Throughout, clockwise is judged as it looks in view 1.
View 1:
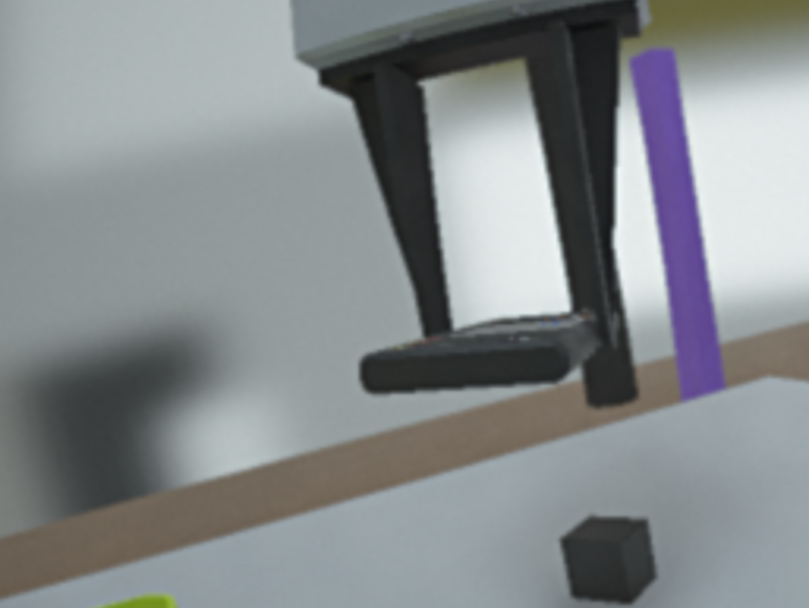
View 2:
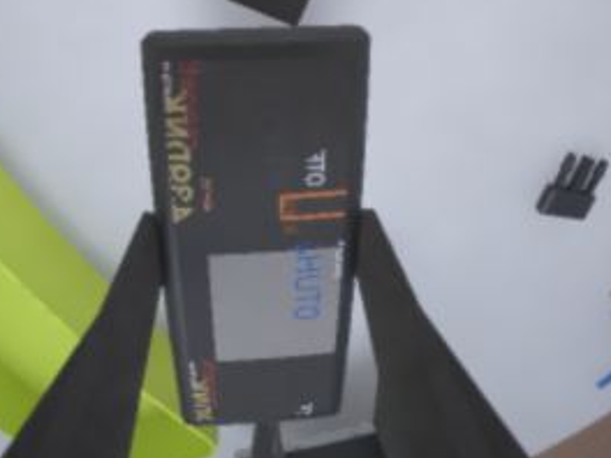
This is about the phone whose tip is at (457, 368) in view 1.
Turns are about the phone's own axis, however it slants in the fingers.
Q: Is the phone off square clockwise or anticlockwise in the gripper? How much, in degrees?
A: 5° clockwise

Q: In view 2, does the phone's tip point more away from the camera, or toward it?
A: Away
